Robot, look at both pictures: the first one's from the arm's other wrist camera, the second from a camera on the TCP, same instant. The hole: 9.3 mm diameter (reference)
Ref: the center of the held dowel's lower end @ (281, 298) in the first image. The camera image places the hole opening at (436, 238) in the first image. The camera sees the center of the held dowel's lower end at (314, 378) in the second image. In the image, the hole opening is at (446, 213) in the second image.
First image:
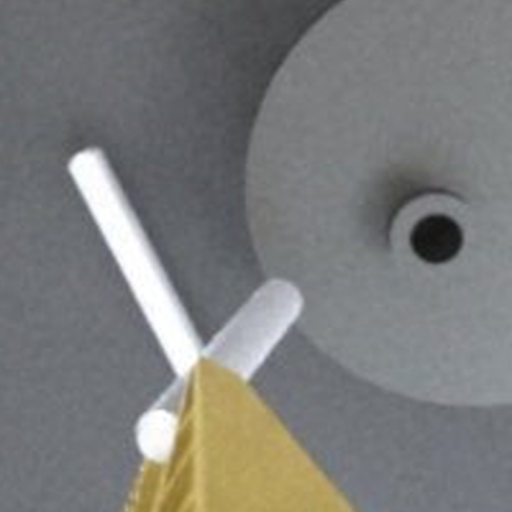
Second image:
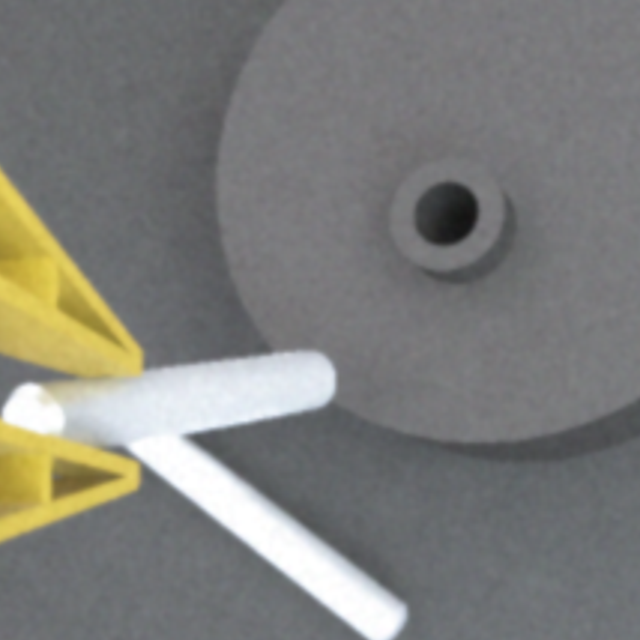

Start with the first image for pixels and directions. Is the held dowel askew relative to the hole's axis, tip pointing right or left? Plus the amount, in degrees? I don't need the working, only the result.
Right, 16°
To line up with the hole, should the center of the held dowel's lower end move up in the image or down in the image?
Up
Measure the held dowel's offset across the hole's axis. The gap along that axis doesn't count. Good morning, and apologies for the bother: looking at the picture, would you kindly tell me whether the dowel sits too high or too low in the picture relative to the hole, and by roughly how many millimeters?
Too low, by 12 mm
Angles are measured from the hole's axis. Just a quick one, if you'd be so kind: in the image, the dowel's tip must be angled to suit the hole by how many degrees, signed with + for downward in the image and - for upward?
+6°
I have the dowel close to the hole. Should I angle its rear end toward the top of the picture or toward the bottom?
Top
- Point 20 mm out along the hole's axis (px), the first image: (453, 263)
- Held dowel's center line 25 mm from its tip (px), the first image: (239, 348)
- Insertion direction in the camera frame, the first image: [0.15, -0.17, 0.97]
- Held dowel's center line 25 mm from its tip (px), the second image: (215, 394)
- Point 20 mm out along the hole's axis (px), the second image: (408, 173)
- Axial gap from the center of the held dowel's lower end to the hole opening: 1 mm
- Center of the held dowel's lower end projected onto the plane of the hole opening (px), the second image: (316, 379)
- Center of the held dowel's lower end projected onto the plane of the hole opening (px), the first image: (281, 297)
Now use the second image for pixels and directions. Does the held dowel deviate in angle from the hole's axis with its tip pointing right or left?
Right
